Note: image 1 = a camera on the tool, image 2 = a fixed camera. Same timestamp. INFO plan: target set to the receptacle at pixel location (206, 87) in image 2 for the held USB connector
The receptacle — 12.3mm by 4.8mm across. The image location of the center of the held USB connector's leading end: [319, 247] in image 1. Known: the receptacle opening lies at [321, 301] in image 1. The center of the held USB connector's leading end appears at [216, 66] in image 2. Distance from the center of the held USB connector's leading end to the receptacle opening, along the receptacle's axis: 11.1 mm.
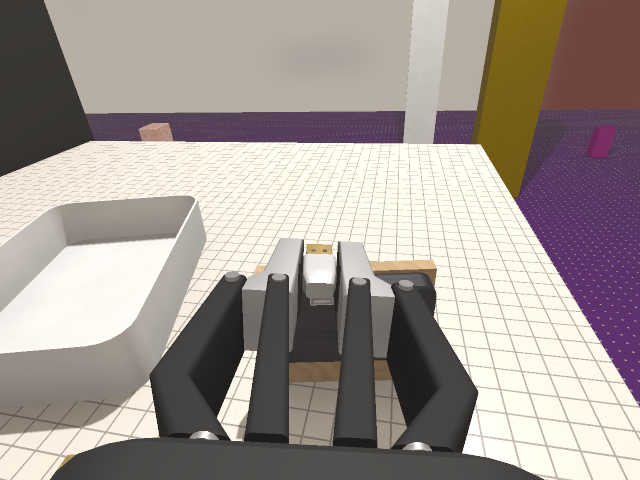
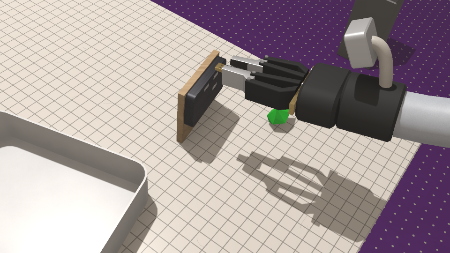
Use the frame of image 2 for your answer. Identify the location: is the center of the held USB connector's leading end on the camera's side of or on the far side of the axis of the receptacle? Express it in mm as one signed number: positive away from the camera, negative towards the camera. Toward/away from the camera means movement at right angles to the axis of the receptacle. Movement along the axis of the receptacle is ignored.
-29.1

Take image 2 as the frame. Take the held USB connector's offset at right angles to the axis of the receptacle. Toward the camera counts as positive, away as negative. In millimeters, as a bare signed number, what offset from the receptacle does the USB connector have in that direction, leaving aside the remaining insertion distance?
29.1

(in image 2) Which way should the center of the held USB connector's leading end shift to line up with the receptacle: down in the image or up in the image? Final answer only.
Down

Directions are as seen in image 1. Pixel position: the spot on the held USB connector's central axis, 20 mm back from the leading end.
[319, 273]

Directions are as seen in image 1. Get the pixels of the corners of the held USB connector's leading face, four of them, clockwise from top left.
[306, 243], [331, 244], [331, 252], [306, 251]

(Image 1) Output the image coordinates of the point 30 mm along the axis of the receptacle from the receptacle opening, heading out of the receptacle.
[321, 341]

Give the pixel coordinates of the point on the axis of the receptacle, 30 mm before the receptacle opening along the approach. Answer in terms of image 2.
[226, 95]

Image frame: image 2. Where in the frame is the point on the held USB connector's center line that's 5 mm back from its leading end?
[220, 67]

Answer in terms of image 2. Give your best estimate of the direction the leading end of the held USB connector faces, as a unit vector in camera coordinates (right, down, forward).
[-0.90, -0.39, 0.19]

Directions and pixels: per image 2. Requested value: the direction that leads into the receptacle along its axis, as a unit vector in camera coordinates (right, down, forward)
[-0.90, -0.38, 0.22]

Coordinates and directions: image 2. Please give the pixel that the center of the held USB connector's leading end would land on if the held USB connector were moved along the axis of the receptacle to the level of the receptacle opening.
[209, 63]

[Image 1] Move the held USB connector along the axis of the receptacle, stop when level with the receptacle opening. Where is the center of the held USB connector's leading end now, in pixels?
[319, 236]

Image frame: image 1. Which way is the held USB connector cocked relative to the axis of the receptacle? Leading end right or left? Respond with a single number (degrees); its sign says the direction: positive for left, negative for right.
1

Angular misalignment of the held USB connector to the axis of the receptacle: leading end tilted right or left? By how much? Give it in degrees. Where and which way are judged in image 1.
1° left
